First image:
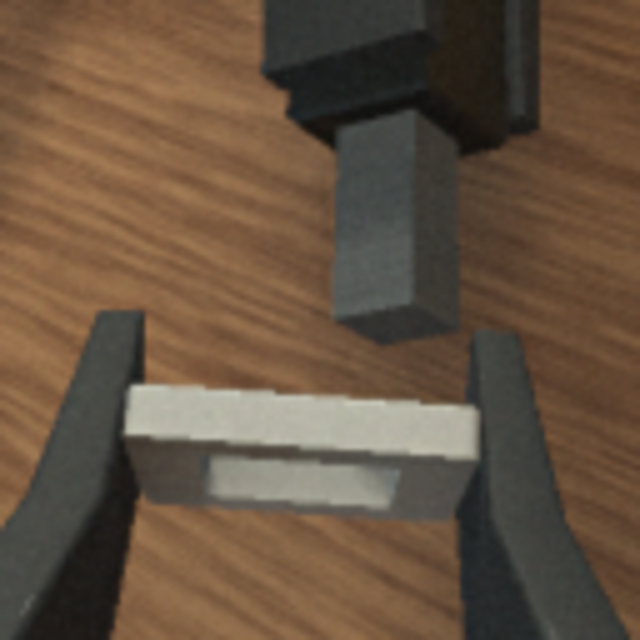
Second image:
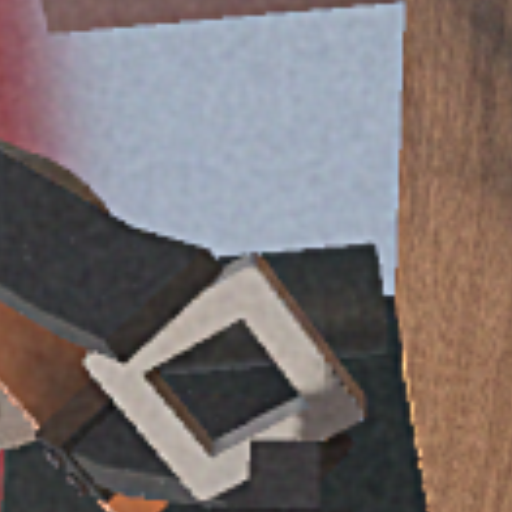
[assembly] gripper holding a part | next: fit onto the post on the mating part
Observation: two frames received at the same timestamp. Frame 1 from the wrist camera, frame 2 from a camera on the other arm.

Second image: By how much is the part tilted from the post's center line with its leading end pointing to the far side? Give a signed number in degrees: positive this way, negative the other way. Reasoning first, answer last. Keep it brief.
Leading end at (226, 390)
10 mm back along its center line: (231, 352)
If it were straight, that would be at (229, 356)
The difference has a component of 3.8 px to the near side
At about 5.88 px/mm, that's 3.8 / 5.88 = 0.6 mm
Its tail end leans asin(0.6 / 10) = 3° that way, so its leading end points to the far side
So: 3
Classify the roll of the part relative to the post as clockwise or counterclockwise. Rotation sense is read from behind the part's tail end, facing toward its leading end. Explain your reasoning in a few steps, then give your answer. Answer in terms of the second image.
Across its leading end, its midline runs from (142, 435) to (313, 343)
Matched to the post, that would run from (122, 386) to (330, 394)
So it's rolled about 35° clockwise
So: Clockwise
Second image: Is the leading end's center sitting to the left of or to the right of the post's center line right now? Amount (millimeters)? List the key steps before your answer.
Leading end at (226, 390), post at (283, 468)
Gap along the axis ≈ 12.4 mm
Pushed straight on, it lands at (221, 437)
Its miss has a component of 64.5 px left
Scale that way ≈ 7.37 px/mm
Offset = 64.5 / 7.37 = 8.8 mm
So: Left, 8.8 mm
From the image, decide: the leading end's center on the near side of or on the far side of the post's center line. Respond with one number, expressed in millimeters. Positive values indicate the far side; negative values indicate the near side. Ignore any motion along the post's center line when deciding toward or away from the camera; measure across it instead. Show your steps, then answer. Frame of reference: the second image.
The second image: leading end at (226, 390), post at (283, 468)
The first image: leading end at (302, 435), post at (396, 325)
Let g be the gap along the axis, d the offset away from the second image's camera, and s the offset to the right in the second image
s ≈ -8.8 mm
In the second image it looks 10.8 mm out along the axis: 0.55 g - 0.83 d - 0.04 s = 10.8
In the first image it looks 10.0 mm out along the axis: 0.94 g - 0.18 d + 0.28 s = 10.0
Solving: g = 12.4 mm, d = -4.4 mm
So: -4.4
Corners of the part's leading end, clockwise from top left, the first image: (127, 382), (482, 407), (449, 479), (150, 459)
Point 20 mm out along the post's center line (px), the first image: (393, 534)
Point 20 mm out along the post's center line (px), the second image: (285, 393)
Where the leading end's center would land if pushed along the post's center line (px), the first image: (307, 306)
